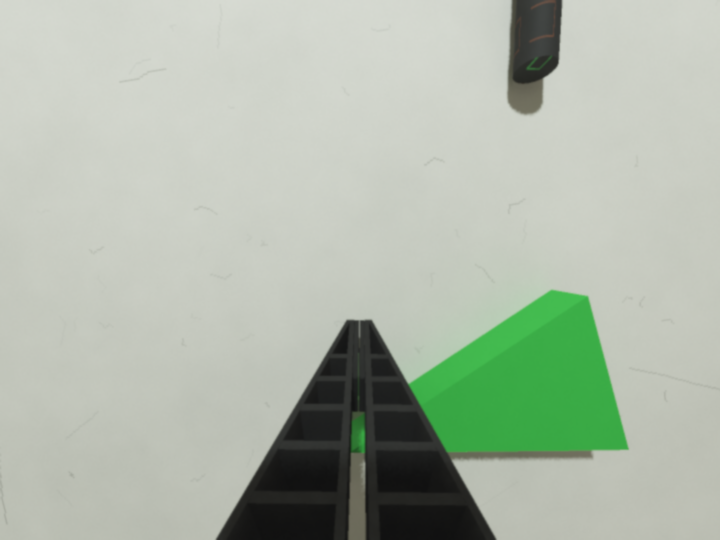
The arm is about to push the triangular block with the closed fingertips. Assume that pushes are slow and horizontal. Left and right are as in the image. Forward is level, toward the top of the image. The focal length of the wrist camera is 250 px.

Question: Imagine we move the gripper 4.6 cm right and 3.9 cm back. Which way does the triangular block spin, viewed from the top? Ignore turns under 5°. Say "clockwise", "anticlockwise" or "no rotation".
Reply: anticlockwise
